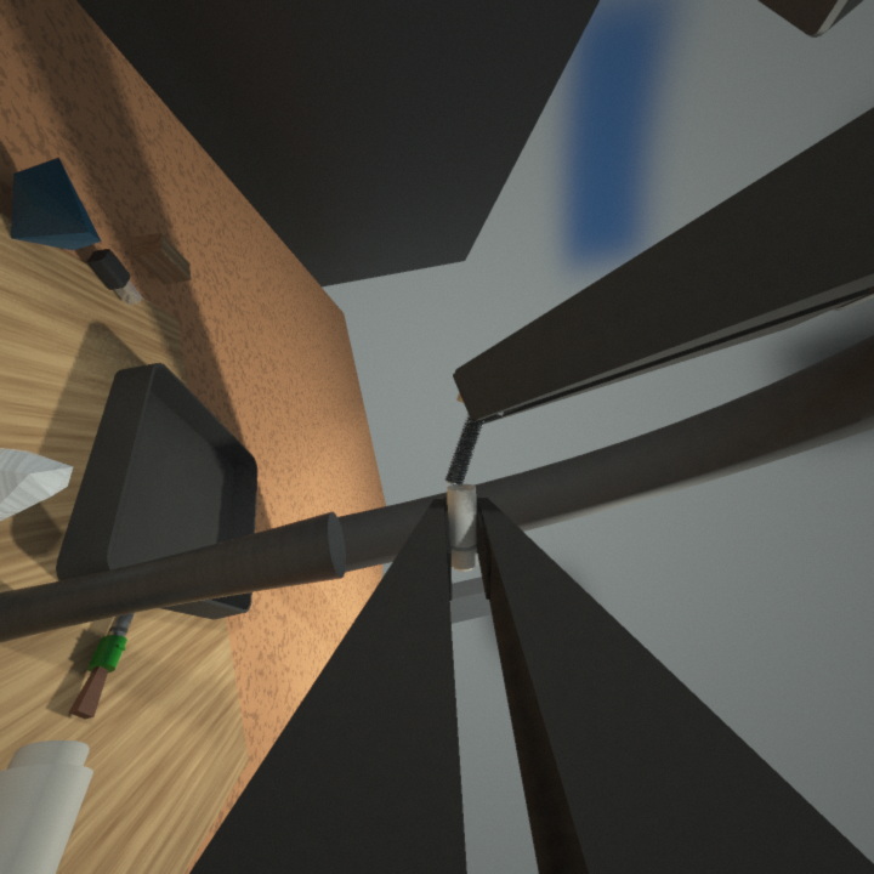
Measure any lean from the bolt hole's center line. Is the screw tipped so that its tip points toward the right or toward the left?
Its tip points toward the left.
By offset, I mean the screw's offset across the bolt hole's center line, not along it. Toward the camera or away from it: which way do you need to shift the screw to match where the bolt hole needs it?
Away
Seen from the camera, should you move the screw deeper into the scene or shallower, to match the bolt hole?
Deeper
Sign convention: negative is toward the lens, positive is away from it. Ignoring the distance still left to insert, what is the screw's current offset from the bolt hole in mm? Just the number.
-4
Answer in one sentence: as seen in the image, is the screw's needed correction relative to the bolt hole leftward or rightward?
Its needed correction is rightward.
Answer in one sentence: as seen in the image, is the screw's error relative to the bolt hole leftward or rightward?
Its error is leftward.
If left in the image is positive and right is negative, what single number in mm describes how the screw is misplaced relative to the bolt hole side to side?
+2 mm
